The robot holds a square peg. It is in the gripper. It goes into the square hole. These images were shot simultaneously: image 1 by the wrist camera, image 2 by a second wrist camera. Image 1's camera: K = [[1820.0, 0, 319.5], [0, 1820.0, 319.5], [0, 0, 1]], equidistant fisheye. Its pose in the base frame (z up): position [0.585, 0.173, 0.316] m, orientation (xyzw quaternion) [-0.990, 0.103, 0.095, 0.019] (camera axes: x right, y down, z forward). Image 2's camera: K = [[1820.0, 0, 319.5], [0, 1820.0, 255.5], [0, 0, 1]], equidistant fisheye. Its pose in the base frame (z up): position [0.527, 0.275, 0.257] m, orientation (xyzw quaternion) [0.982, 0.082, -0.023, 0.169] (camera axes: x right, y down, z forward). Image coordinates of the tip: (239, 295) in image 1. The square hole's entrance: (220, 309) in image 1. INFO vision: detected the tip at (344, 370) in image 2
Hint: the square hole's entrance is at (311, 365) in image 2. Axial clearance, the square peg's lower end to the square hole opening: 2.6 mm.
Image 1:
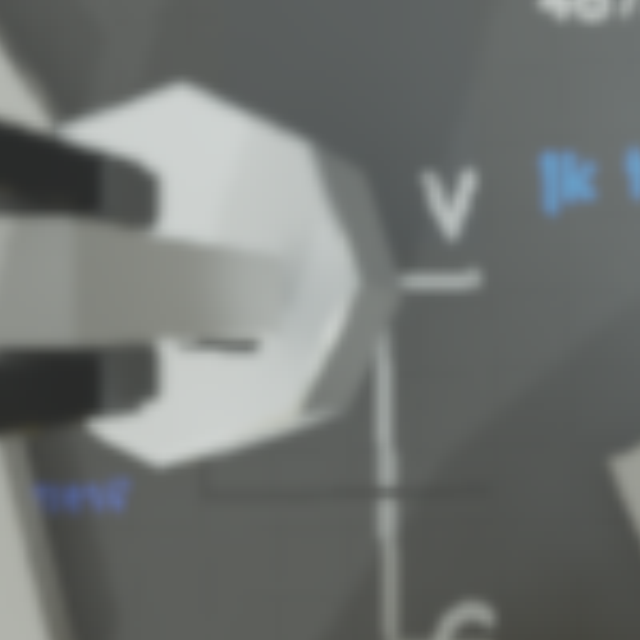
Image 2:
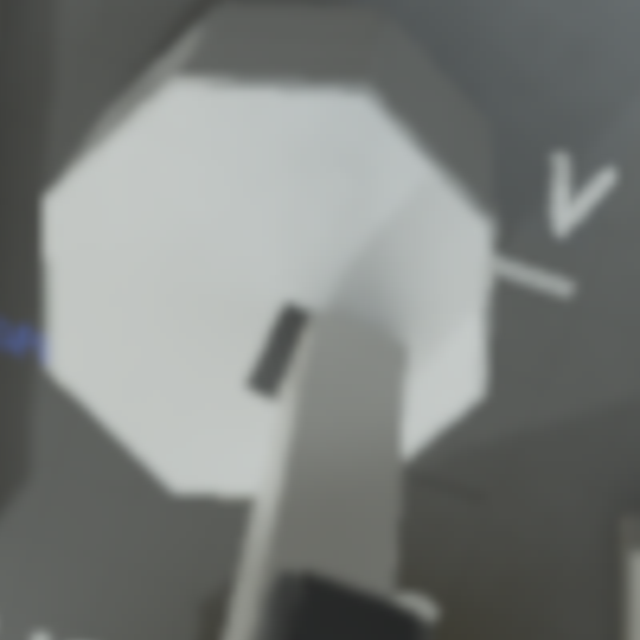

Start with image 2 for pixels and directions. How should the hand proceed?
Turn the square peg 3° clockwise, as seen from its back end. Move the square peg 3.8 mm left and 1.3 mm away from the camera. Then push it straight in.
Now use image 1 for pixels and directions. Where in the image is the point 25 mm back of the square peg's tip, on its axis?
(195, 292)
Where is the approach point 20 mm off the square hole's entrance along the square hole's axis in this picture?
(183, 306)
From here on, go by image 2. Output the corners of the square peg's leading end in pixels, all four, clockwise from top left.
(314, 308), (411, 344), (373, 431), (278, 395)
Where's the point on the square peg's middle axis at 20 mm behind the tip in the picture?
(332, 449)
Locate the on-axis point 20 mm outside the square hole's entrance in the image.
(296, 438)
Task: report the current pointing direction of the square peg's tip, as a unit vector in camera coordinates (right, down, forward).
[0.07, -0.35, 0.93]
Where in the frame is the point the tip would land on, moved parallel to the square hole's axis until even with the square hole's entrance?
(345, 361)
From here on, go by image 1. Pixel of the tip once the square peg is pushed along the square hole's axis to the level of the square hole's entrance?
(244, 295)
